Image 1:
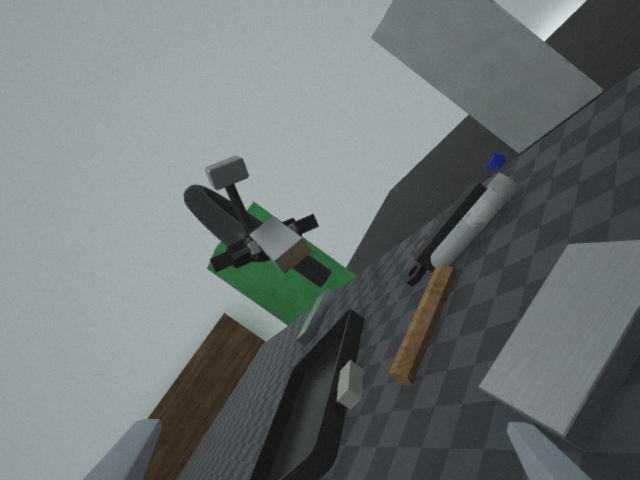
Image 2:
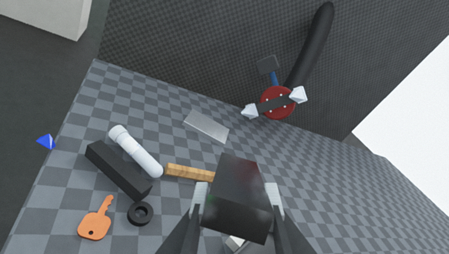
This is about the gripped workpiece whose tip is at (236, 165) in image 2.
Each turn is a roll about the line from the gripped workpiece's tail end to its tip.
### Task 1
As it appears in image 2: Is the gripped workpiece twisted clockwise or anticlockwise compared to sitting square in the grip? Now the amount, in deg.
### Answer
16.5 deg clockwise
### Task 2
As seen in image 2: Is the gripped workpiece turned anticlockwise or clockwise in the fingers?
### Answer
clockwise
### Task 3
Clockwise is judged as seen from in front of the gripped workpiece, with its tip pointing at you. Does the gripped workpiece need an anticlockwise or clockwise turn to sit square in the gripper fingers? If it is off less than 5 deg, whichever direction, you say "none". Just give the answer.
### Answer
clockwise
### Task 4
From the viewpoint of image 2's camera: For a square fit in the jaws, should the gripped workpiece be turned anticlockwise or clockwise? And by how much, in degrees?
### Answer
16.5 deg anticlockwise
